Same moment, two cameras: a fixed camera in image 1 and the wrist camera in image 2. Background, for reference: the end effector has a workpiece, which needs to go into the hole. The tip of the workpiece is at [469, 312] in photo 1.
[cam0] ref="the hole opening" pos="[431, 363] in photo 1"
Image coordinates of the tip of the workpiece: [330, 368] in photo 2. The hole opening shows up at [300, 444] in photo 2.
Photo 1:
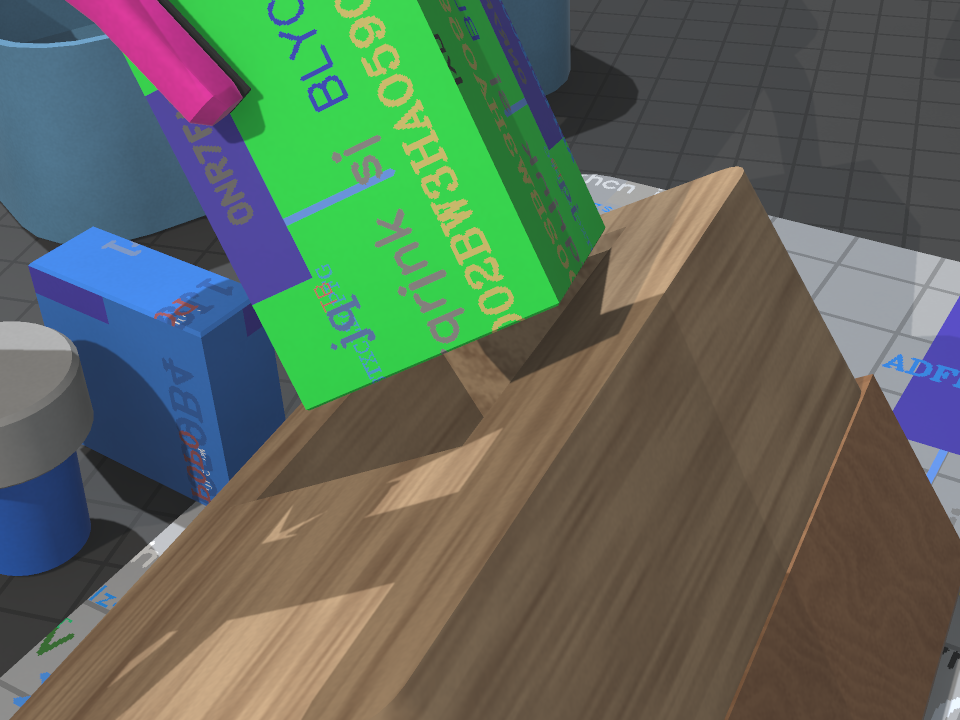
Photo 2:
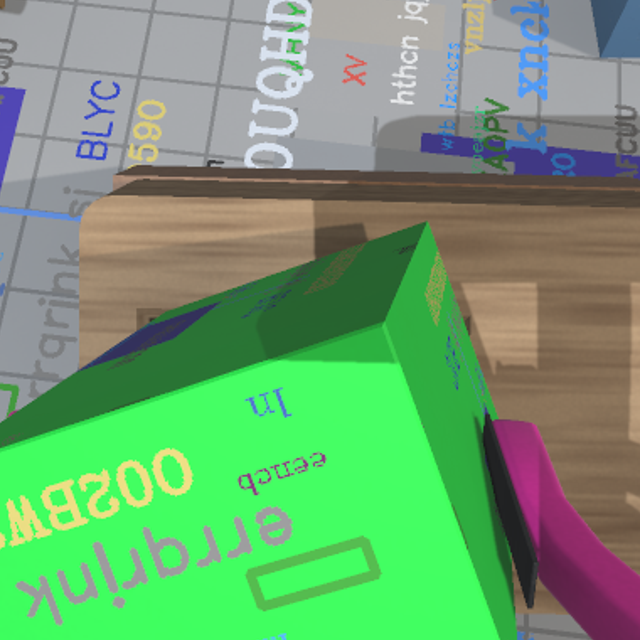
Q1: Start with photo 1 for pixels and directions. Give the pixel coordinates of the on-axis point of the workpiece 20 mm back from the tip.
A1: [408, 186]

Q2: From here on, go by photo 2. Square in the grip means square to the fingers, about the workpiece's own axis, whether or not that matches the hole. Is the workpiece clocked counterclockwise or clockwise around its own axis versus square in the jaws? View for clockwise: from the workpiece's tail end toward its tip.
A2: counterclockwise

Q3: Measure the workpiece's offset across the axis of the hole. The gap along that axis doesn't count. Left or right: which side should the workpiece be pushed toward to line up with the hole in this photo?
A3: left

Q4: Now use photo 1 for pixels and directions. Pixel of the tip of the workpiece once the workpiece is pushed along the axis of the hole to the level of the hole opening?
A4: [496, 355]

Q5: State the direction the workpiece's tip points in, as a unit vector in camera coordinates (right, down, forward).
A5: [0.43, 0.89, 0.18]

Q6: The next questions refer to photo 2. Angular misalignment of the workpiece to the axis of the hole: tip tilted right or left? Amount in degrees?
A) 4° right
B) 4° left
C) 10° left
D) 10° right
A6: D

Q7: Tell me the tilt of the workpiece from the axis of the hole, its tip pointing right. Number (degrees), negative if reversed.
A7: 10

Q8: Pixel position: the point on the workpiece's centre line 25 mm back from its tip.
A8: [309, 407]

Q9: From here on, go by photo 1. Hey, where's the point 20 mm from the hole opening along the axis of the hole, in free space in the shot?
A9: [362, 255]

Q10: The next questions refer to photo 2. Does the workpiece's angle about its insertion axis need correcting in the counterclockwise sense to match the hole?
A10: No.

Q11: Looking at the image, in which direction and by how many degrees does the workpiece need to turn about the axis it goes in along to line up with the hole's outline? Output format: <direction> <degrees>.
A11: clockwise 22

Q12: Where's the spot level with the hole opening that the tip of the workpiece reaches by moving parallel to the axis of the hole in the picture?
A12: [328, 358]

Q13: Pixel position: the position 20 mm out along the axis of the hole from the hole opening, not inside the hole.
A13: [302, 481]

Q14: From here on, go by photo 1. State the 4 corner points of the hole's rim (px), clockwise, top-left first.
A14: [413, 307], [612, 236], [457, 440], [241, 497]

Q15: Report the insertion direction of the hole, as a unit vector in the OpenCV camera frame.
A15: [0.51, 0.81, 0.31]

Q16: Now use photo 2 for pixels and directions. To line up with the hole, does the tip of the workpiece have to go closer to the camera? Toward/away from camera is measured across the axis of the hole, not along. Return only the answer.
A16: no

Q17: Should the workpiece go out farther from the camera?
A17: Yes

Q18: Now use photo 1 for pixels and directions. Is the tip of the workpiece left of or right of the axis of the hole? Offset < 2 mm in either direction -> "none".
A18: right

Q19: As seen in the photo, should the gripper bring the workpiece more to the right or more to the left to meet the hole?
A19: It should bring it more to the left.

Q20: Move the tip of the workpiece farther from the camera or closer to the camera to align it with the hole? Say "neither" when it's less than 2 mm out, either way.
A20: farther

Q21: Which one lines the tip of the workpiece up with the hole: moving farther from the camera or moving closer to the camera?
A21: farther
